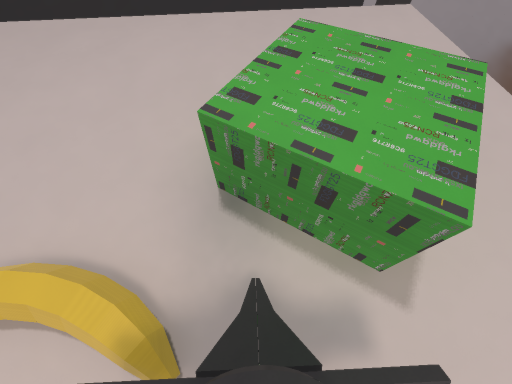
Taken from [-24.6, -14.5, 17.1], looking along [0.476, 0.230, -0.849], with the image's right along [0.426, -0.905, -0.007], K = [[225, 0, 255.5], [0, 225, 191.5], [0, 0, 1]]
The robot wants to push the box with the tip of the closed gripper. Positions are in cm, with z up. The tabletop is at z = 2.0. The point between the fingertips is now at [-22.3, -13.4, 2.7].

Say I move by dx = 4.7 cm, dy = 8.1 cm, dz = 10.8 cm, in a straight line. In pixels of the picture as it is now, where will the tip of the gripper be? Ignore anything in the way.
[113, 15]

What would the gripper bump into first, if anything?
Nothing

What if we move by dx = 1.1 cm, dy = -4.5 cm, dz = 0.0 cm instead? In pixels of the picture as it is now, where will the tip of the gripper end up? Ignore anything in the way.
[333, 298]

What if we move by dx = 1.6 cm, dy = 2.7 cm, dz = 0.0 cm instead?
[229, 241]

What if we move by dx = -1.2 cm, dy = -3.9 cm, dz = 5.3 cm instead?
[344, 340]

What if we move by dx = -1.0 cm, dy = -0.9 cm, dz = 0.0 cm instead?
[262, 306]
